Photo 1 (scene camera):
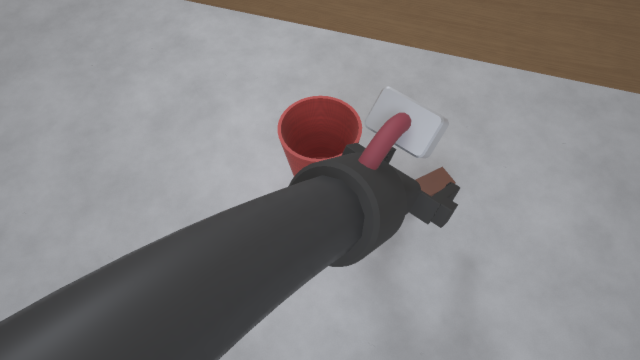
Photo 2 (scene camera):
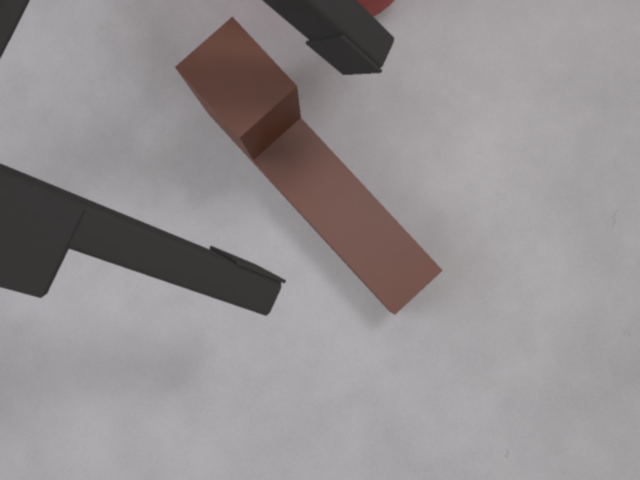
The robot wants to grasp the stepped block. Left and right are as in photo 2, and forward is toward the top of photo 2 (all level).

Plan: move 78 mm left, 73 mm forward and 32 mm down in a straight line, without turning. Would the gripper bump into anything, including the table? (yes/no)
no
